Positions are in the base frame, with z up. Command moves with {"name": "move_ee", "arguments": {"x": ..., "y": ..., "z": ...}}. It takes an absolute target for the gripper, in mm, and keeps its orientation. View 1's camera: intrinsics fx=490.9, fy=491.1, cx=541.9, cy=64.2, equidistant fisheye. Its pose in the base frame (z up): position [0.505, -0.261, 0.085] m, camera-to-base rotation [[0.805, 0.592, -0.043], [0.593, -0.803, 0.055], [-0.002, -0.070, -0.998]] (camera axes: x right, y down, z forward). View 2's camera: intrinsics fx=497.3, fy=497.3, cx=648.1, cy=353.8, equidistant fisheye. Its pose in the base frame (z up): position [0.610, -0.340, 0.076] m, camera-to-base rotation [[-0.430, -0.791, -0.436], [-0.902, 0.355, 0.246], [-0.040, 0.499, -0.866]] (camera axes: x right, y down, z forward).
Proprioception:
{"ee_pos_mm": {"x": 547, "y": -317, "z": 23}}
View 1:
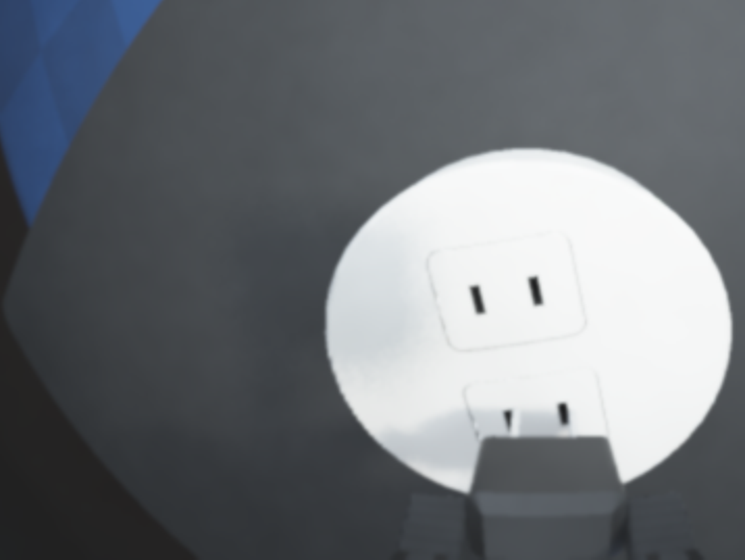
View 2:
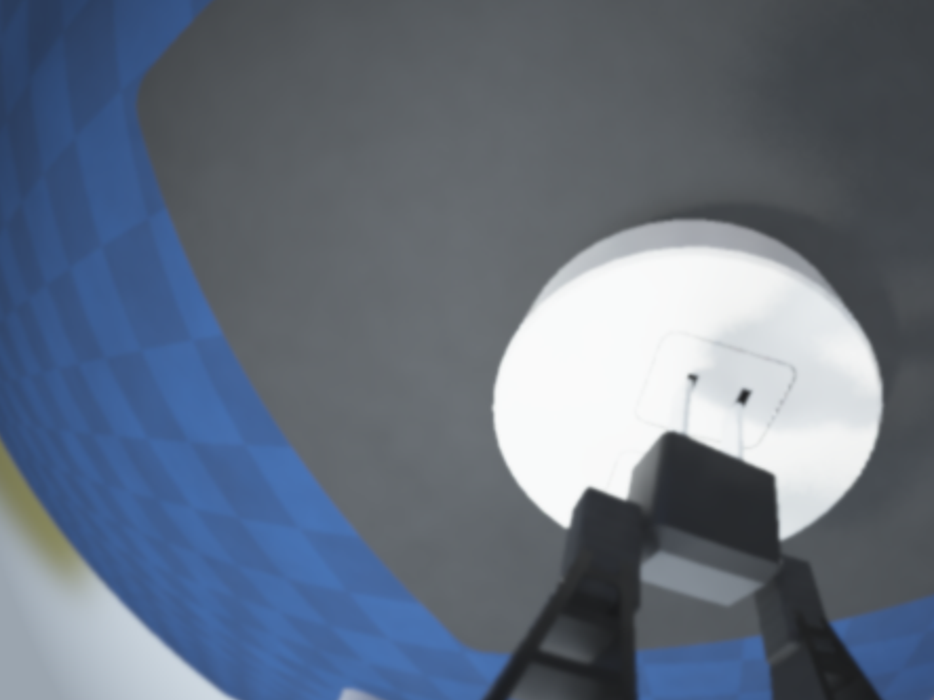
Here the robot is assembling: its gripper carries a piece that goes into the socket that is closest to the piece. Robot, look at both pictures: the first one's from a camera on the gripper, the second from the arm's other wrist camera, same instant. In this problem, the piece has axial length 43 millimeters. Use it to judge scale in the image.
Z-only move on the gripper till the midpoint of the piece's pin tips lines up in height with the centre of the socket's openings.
{"name": "move_ee", "arguments": {"x": 547, "y": -317, "z": 21}}
